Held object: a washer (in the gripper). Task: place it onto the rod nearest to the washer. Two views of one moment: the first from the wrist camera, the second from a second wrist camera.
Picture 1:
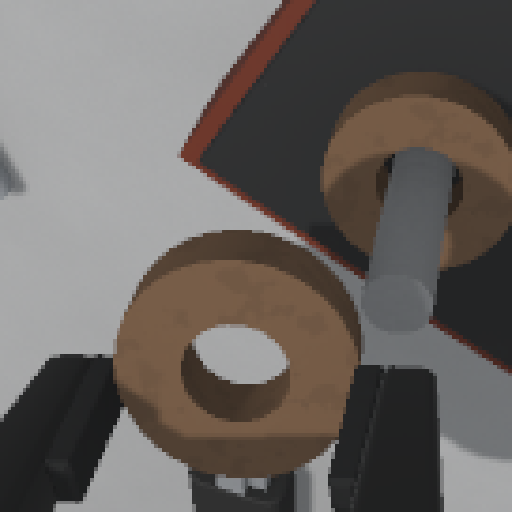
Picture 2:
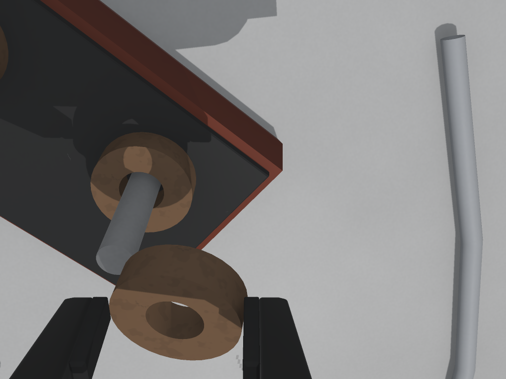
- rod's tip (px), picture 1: (397, 304)
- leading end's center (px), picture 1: (244, 338)
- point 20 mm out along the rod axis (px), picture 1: (372, 440)
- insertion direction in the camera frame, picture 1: [-0.01, -0.47, 0.88]
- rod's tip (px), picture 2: (115, 260)
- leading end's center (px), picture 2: (184, 288)
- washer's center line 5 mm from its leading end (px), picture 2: (177, 312)
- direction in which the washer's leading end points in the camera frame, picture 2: [0.15, -0.64, 0.76]
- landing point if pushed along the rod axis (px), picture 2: (189, 264)
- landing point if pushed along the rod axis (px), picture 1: (257, 300)
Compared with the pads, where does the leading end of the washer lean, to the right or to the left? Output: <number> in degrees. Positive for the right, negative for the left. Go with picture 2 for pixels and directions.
8
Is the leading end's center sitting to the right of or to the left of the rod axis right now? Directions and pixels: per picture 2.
right
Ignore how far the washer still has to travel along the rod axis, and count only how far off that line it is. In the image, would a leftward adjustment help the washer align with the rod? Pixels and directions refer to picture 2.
Yes
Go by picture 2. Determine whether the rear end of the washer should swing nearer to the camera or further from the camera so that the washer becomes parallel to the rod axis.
nearer
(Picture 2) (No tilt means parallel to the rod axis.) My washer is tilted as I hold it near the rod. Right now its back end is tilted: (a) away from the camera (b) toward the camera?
a
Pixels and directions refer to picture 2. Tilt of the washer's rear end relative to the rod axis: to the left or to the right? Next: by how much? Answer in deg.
left, 3 degrees
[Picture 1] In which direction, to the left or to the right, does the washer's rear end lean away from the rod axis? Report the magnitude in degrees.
right, 3 degrees
